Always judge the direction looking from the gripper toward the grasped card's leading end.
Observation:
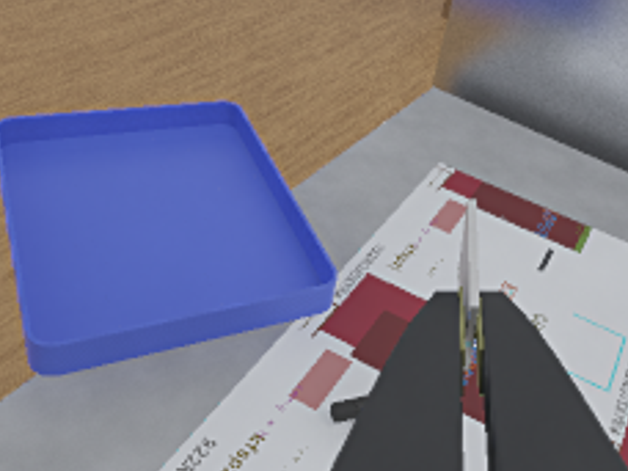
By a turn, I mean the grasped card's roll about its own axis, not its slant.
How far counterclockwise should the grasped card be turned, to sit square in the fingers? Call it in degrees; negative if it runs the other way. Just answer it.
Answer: 4.5
